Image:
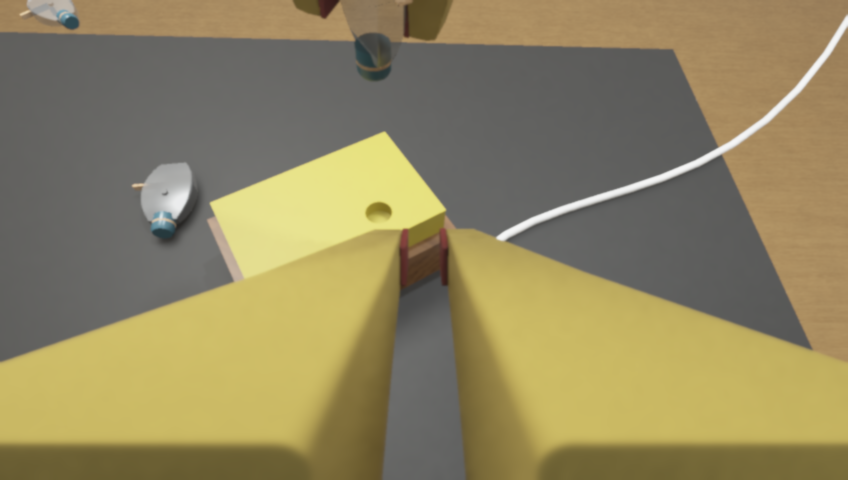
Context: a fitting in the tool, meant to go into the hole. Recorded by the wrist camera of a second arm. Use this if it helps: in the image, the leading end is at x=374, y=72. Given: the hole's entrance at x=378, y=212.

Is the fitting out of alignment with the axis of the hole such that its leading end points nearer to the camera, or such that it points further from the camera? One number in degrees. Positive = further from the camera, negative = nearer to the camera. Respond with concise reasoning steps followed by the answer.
Leading end at x=374, y=72
20 mm back along its center line: x=370, y=7
If it were straight, that would be at x=369, y=7
The difference has a component of 0.2 px further from the camera
At about 2.17 px/mm, that's 0.2 / 2.17 = 0.1 mm
Its upper end leans asin(0.1 / 20) = 0° that way
Final answer: 0
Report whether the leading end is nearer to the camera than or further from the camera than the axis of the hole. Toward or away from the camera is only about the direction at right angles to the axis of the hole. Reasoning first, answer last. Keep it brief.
Leading end at x=374, y=72, hole at x=378, y=212
Gap along the axis ≈ 66.2 mm
Pushed straight in, it lands at x=384, y=205
Its miss has a component of 6.6 px further from the camera
Scale that way ≈ 1.93 px/mm
Offset = 6.6 / 1.93 = 3.4 mm
Final answer: further
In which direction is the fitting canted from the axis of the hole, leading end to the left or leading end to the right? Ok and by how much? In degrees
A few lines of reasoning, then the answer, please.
Leading end at x=374, y=72
20 mm back along its center line: x=370, y=7
If it were straight, that would be at x=369, y=7
The difference has a component of 0.3 px to the right
At about 3.81 px/mm, that's 0.3 / 3.81 = 0.1 mm
Its upper end leans asin(0.1 / 20) = 0° that way
Final answer: 0 deg
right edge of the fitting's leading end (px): x=389, y=71
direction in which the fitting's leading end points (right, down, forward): [-0.03, 0.55, 0.84]
